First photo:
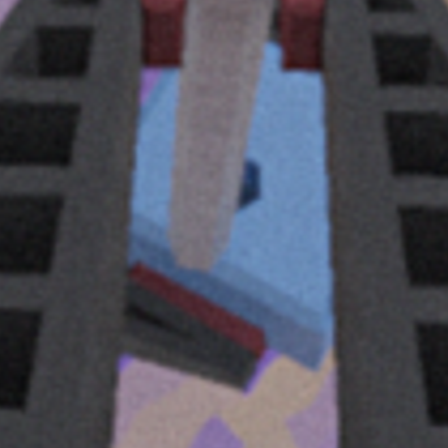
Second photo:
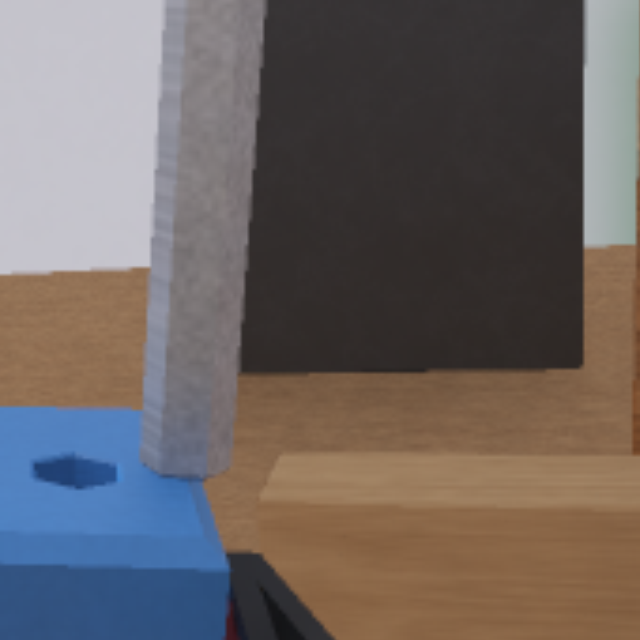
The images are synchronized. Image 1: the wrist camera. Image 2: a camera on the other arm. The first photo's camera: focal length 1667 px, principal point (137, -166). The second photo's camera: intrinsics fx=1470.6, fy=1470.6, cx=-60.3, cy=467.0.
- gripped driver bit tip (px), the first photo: (197, 243)
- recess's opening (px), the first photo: (232, 182)
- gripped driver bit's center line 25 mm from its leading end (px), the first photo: (208, 154)
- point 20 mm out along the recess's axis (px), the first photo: (233, 102)
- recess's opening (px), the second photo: (77, 470)
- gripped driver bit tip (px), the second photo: (184, 469)
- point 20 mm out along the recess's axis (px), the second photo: (92, 152)
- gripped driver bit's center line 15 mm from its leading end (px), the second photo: (199, 232)
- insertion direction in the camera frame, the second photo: [-0.01, 0.93, 0.36]
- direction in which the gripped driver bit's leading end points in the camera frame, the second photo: [-0.01, 0.95, 0.31]
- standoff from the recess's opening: 0.000 m
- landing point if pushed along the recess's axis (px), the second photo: (184, 473)
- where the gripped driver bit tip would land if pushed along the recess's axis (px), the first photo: (197, 244)
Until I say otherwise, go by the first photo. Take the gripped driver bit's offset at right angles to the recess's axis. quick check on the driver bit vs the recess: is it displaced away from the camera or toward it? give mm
toward the camera, 6 mm
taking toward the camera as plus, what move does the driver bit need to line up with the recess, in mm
-6 mm
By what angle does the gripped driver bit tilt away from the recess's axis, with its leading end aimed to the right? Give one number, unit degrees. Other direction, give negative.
-3
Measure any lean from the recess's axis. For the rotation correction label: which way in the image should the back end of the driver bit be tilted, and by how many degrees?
Left, 3°
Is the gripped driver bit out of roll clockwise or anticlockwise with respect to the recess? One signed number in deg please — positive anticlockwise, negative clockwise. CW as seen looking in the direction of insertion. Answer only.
+20
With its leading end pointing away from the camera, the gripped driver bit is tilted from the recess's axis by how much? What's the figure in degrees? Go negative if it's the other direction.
+1
